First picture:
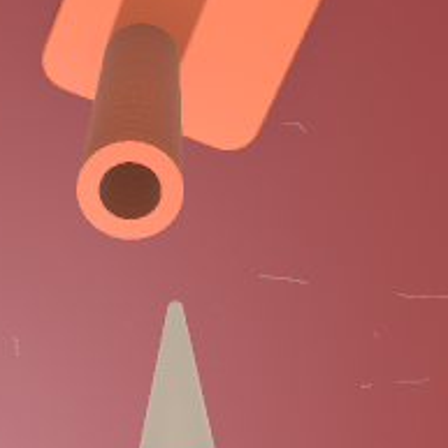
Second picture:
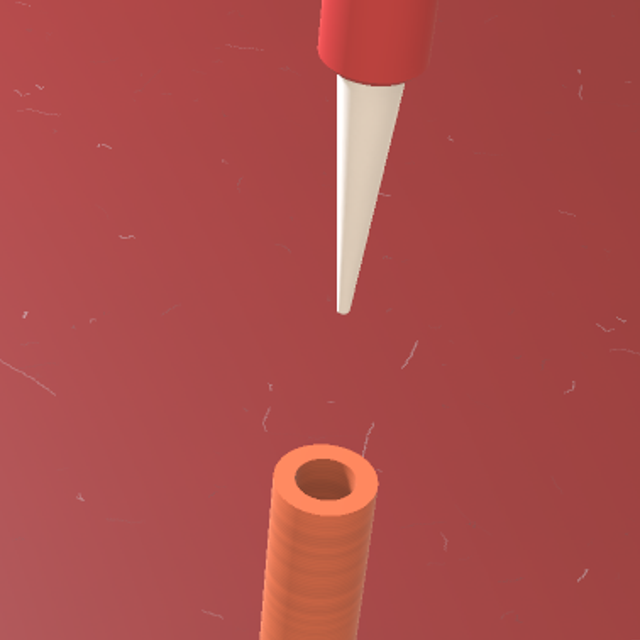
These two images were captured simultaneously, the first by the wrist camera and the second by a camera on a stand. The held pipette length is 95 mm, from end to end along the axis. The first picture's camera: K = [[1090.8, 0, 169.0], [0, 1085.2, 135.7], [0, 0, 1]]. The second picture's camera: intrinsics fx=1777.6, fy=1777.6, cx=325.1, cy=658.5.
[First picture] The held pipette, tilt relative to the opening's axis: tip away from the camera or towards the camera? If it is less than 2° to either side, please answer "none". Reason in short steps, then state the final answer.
Tip at (175, 307)
20 mm back along its center line: (176, 392)
If it were straight, that would be at (176, 392)
The difference has a component of 1.0 px towards the camera
At about 7.45 px/mm, that's 1.0 / 7.45 = 0.1 mm
Its tail end leans asin(0.1 / 20) = 0° that way
=> none

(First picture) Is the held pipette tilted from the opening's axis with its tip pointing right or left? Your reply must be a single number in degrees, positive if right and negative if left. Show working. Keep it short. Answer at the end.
Tip at (175, 307)
20 mm back along its center line: (176, 392)
If it were straight, that would be at (176, 392)
The difference has a component of 0.0 px right
At about 8.72 px/mm, that's 0.0 / 8.72 = 0.0 mm
Its tail end leans asin(0.0 / 20) = 0° that way
=> 0

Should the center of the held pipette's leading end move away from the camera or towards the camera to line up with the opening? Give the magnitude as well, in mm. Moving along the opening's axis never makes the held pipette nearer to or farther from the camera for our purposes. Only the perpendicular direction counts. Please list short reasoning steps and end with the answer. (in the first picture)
The first picture: tip at (175, 307), opening at (130, 191)
The second picture: tip at (343, 309), opening at (325, 479)
Let g be the gap along the axis, d the offset away from the first picture's camera, and s the offset to the right in the first picture
s ≈ 7.3 mm
In the first picture it looks 14.9 mm out along the axis: 0.39 g + 0.92 d - 0.05 s = 14.9
In the second picture it looks 25.5 mm out along the axis: 0.74 g + 0.1 d - 0.66 s = 25.5
Solving: g = 41.1 mm, d = -0.8 mm
=> Away, 0.8 mm
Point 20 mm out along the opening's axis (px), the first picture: (125, 242)
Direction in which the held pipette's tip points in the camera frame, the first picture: [0.00, -0.34, 0.94]
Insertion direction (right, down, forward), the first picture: [0.00, -0.34, 0.94]
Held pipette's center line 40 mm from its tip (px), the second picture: (372, 67)
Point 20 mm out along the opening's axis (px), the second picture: (336, 387)
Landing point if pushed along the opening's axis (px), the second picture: (321, 508)
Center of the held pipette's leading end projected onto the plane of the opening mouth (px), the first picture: (174, 187)

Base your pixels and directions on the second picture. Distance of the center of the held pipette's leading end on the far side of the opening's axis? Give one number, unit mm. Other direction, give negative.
-7.4
